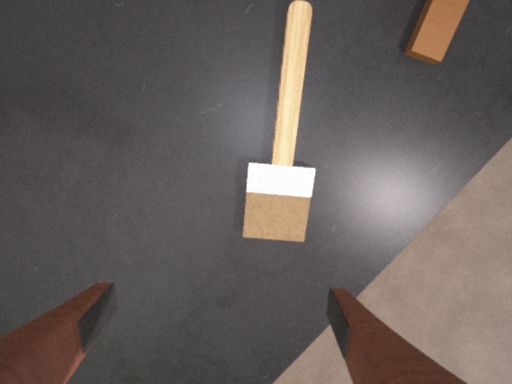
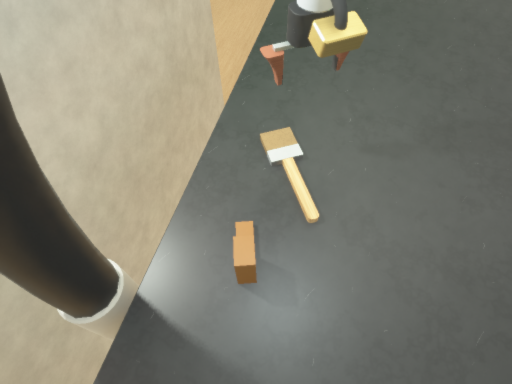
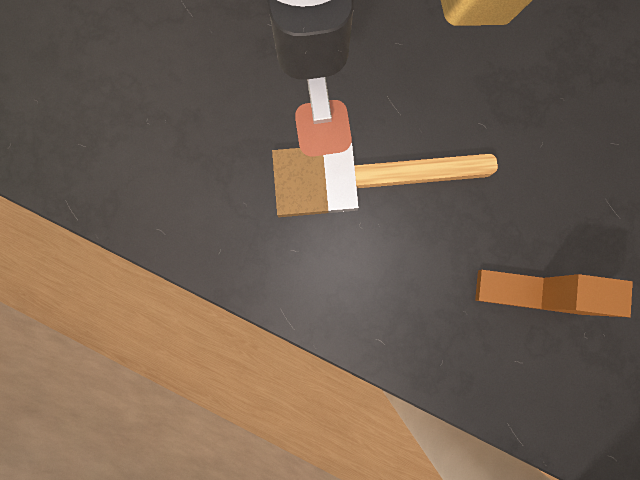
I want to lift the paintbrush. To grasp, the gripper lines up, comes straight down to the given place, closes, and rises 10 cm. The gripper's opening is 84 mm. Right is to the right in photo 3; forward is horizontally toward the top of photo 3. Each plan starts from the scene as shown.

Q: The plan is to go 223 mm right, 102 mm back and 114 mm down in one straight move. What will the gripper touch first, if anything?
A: The stepped block

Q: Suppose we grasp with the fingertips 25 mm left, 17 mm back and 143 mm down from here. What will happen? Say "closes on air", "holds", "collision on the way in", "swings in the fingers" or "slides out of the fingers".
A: collision on the way in

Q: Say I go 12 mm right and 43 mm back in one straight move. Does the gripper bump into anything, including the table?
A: No.
